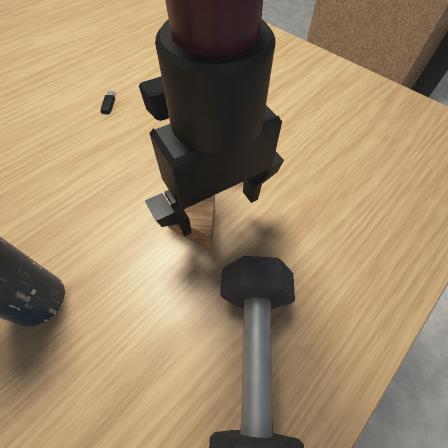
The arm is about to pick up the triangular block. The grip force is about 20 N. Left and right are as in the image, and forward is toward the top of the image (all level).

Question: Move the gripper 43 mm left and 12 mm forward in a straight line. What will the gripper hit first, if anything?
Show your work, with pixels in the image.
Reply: Path of the gripper's tip: (218, 211) to (178, 201)
Height above the table: 39 mm to 39 mm
Nothing is in the way.
Answer: Nothing
